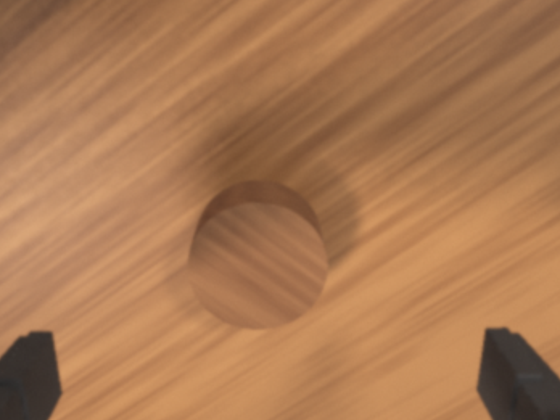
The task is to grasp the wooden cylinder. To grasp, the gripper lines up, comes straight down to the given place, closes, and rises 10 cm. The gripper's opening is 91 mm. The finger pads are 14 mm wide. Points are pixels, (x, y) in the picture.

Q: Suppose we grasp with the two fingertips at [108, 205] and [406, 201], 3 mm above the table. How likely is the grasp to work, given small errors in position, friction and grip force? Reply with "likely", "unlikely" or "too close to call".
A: too close to call
